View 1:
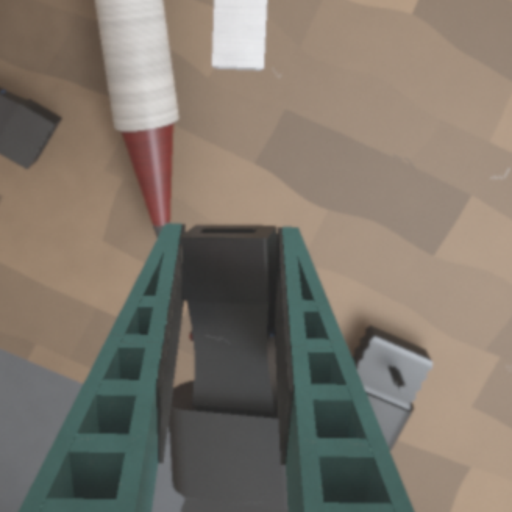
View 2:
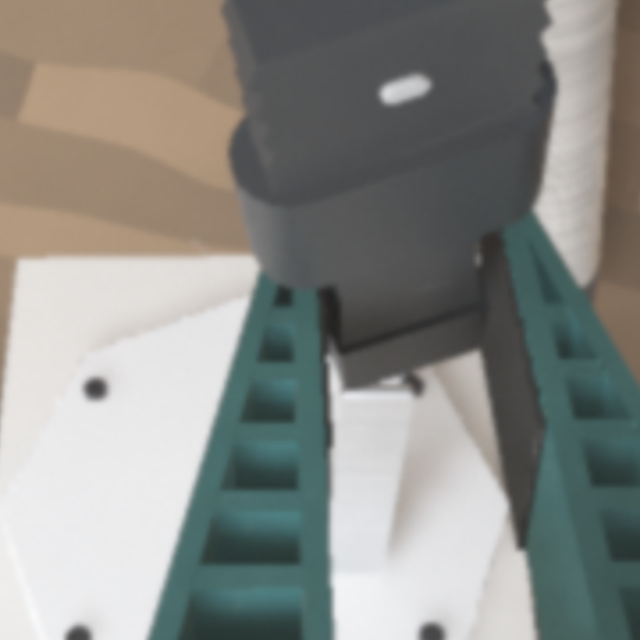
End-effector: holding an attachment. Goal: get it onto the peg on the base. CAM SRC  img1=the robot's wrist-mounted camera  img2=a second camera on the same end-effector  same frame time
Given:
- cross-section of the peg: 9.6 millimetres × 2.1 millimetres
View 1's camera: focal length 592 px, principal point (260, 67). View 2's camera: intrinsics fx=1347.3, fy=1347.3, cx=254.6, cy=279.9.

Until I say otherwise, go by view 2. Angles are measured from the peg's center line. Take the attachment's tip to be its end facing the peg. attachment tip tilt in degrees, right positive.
4
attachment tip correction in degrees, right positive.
-4
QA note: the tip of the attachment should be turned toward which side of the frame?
Left
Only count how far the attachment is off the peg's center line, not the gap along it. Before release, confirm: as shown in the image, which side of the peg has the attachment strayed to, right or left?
Right
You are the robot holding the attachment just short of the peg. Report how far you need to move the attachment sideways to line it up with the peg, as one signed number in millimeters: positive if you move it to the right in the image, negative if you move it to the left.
-2.1 mm
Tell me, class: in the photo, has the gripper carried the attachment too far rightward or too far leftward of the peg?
It has carried it too far rightward.
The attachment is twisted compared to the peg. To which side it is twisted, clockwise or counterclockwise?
Counterclockwise
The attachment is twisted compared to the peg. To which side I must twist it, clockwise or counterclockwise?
Clockwise
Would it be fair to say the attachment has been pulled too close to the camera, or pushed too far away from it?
pulled
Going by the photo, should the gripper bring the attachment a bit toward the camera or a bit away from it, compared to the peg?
A bit away from the camera, 8.7 mm.
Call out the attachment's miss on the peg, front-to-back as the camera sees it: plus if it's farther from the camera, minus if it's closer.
-8.7 mm
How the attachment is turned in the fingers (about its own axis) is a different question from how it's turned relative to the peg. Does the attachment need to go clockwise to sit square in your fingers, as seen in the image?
Yes
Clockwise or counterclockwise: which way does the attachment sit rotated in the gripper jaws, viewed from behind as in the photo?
Counterclockwise
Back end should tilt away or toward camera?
away
